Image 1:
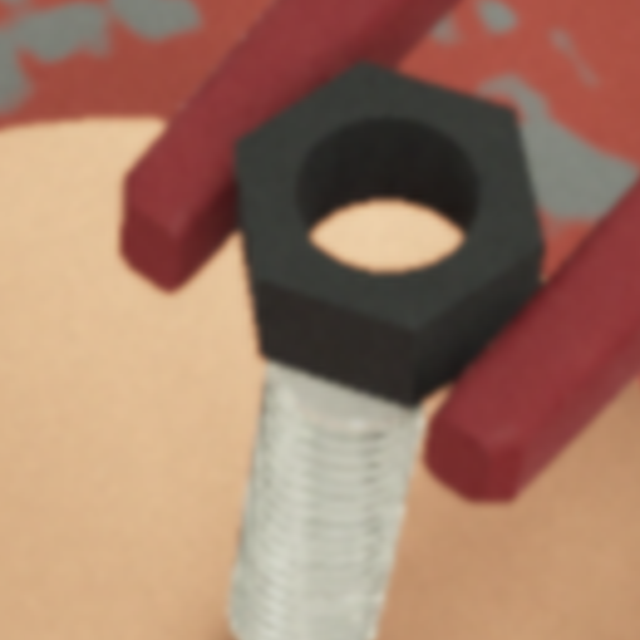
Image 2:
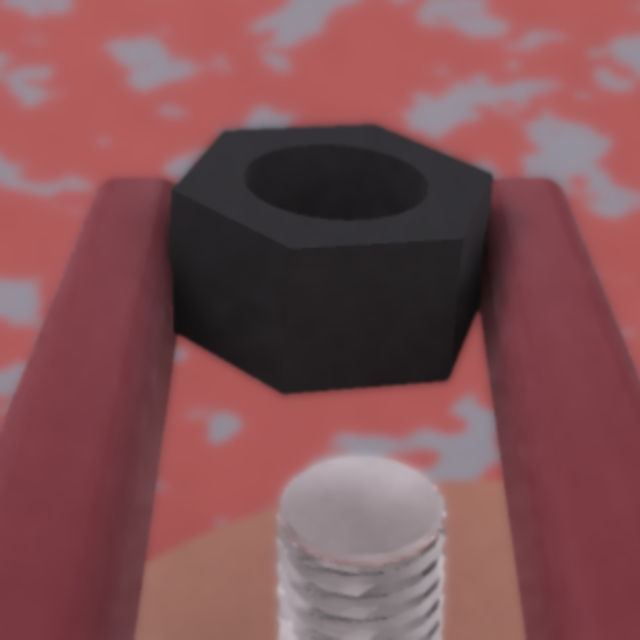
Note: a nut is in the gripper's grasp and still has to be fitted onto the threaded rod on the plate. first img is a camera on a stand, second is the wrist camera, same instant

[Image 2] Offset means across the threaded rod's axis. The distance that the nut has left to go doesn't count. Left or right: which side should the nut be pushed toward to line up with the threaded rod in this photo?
right

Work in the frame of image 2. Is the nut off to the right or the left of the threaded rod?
It's off to the left.

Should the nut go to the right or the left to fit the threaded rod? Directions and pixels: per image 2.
It should go to the right.

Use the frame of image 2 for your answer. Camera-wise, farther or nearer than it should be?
Farther

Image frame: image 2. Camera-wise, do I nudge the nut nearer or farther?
nearer

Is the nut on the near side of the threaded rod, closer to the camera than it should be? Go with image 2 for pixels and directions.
No

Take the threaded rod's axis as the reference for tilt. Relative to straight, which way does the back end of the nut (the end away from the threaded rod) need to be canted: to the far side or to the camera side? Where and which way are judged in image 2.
Camera side

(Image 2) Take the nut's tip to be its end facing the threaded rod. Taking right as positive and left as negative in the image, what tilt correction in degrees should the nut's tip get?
4°

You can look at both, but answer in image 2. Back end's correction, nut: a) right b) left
b
